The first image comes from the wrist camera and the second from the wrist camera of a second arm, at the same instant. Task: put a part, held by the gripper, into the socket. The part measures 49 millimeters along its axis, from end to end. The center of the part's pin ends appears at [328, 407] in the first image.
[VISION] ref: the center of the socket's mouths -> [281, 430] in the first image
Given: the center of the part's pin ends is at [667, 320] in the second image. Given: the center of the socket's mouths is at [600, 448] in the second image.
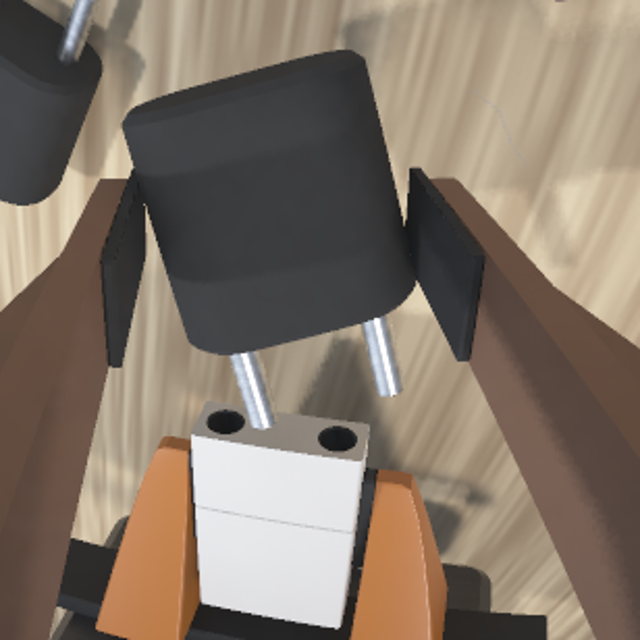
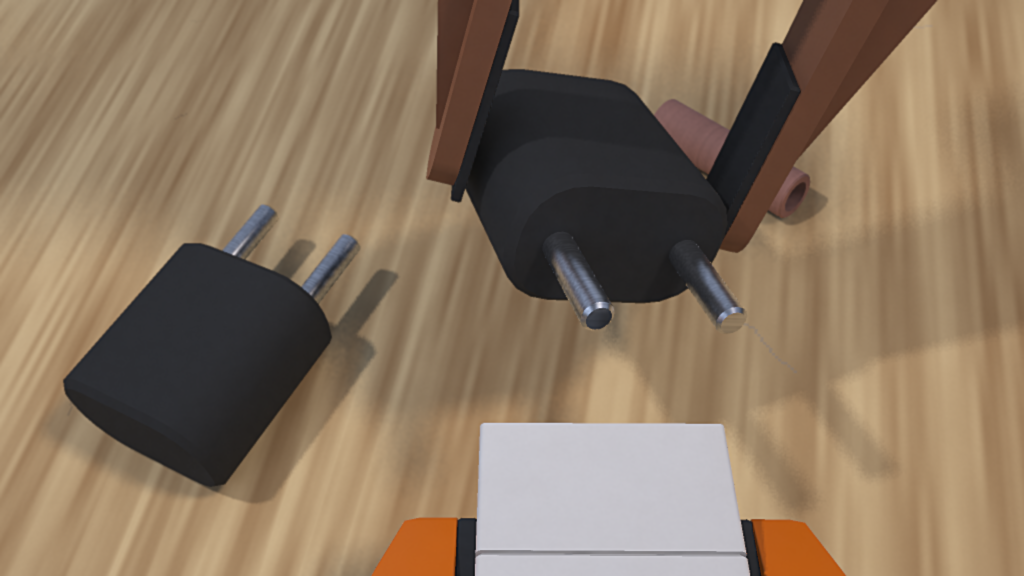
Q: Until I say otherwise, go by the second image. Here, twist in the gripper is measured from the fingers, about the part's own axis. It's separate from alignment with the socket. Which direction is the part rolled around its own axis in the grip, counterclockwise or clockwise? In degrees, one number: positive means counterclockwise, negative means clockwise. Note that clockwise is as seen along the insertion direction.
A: -1.4
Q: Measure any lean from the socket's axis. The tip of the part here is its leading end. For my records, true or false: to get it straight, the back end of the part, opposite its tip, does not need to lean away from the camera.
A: True
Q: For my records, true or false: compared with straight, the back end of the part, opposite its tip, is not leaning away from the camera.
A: False
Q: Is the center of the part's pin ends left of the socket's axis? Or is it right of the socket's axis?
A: Right
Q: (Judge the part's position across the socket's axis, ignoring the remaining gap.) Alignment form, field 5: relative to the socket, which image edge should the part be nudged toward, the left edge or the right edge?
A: Left edge
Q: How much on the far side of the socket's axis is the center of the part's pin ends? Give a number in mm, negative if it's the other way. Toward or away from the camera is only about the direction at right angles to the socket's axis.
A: -7.0
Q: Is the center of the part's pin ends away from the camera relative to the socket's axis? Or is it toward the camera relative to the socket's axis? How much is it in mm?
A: Toward, 7.0 mm
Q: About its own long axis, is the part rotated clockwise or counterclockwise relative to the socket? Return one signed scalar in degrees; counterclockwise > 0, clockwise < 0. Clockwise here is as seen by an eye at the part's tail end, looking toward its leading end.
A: 16.1
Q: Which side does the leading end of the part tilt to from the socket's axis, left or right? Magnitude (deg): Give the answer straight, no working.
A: Right, 17.3°
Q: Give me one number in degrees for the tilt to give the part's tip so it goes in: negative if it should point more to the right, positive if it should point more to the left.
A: +17.3°
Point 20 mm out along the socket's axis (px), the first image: [283, 332]
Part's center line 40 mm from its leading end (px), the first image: [258, 147]
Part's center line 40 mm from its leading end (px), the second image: [564, 158]
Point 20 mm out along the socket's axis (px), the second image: [591, 329]
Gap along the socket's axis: 13.4 mm
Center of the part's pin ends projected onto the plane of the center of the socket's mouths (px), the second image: [679, 404]
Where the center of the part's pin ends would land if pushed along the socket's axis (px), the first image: [323, 472]
